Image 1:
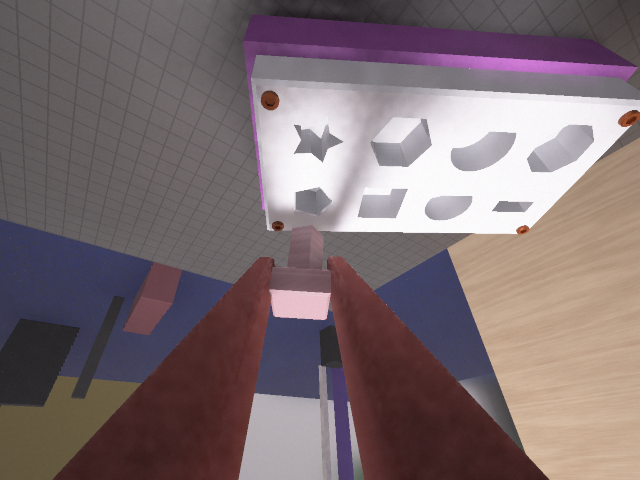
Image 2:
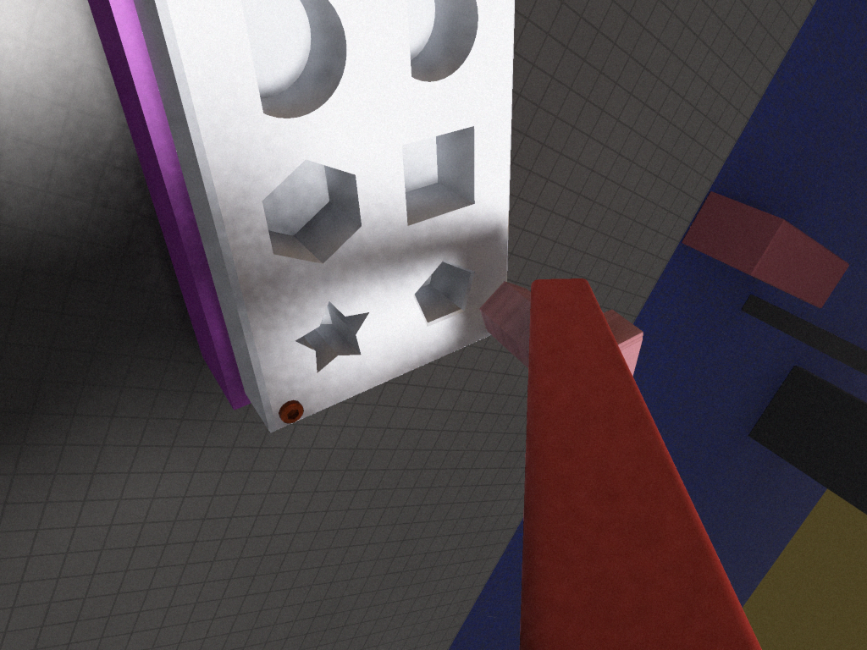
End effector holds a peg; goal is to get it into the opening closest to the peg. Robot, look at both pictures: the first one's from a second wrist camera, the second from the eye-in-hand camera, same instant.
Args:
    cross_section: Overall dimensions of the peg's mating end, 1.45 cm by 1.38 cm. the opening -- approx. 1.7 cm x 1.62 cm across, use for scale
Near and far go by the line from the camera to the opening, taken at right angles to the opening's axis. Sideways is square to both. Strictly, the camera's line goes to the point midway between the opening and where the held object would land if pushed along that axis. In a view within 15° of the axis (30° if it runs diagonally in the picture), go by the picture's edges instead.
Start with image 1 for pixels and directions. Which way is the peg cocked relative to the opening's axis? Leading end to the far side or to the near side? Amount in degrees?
Far side, 1°
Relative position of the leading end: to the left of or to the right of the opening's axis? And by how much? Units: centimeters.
Left, 0.28 cm
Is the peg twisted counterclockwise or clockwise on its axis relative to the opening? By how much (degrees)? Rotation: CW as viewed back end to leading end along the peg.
Counterclockwise, 1°
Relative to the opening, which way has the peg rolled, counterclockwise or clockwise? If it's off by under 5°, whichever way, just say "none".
none
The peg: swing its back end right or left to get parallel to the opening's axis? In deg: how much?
Right, 5°
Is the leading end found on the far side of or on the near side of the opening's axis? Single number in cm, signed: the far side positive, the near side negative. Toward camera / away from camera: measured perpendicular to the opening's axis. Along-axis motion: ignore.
1.00
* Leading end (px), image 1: (306, 235)
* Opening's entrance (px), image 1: (311, 202)
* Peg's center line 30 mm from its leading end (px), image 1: (300, 296)
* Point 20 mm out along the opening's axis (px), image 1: (313, 238)
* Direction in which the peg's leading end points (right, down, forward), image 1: [0.04, -0.78, 0.62]
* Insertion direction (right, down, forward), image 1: [-0.04, -0.79, 0.61]
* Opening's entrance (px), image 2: (445, 293)
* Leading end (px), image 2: (502, 305)
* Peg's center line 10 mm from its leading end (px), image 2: (528, 327)
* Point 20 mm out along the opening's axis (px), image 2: (493, 331)
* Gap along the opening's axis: 1.04 cm
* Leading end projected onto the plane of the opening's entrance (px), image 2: (477, 287)
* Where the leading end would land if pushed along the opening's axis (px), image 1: (306, 217)
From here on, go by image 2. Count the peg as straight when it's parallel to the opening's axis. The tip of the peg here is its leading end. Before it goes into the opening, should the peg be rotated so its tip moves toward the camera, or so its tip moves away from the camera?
It should be rotated so its tip moves away from the camera.
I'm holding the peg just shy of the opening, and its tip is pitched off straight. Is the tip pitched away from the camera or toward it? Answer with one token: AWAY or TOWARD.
TOWARD
